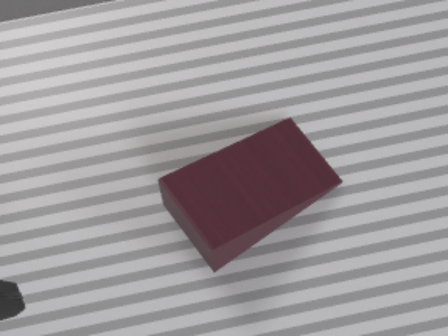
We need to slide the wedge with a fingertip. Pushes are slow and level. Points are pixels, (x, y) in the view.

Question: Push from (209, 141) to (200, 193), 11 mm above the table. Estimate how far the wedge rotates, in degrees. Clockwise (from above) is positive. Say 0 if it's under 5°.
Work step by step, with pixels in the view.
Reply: In the view, it goes mostly down.
The center of mass is at (234, 198).
The push's line passes left of the center of mass.
Pushing down, left of the center of mass, turns it counterclockwise.
Answer: -19
